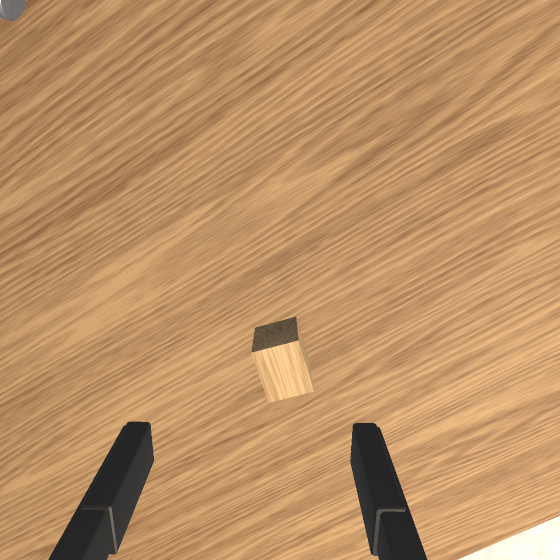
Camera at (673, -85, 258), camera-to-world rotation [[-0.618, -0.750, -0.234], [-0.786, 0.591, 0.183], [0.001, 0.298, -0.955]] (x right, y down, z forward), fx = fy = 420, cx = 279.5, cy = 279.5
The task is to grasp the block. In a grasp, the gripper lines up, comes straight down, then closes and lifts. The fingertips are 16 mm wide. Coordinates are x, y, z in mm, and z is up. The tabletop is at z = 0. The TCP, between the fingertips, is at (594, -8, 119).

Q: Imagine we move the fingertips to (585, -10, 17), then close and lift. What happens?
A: It's held firmly, and lifts cleanly.
